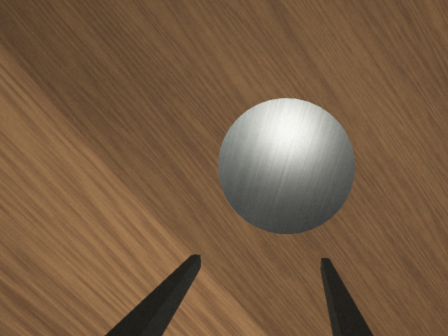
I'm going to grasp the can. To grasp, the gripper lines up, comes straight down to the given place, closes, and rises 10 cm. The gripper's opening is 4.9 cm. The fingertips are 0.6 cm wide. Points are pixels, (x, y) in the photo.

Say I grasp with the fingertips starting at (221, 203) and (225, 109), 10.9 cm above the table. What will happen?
It slips out as the fingers close.
